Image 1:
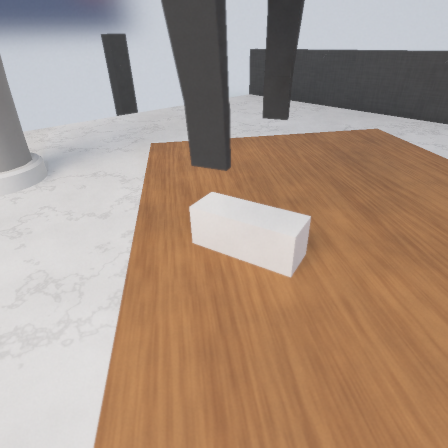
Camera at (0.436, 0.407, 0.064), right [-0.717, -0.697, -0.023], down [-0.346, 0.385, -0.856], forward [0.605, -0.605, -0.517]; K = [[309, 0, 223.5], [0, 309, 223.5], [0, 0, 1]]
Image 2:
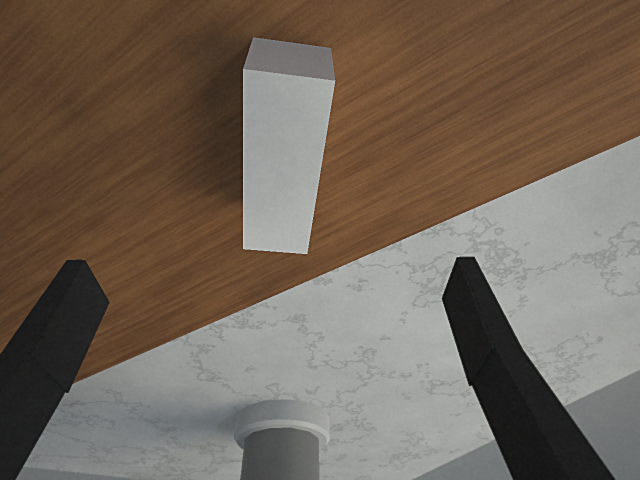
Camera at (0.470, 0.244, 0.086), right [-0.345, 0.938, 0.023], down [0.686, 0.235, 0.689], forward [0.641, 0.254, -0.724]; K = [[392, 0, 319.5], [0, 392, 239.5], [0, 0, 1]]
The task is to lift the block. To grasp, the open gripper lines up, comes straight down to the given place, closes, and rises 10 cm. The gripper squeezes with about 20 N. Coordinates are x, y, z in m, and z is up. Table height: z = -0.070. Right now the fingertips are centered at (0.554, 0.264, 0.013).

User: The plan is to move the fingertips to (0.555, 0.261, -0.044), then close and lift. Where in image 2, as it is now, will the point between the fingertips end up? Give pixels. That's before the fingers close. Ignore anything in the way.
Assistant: (278, 168)

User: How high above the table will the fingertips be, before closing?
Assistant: 0.026 m

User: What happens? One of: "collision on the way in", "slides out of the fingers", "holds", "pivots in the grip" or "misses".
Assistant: holds

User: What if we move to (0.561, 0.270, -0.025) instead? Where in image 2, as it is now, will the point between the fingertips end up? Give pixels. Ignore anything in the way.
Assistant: (292, 216)

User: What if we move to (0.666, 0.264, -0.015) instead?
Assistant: (220, 372)

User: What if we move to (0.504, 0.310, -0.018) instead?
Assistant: (483, 127)

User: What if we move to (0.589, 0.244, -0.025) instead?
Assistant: (208, 252)
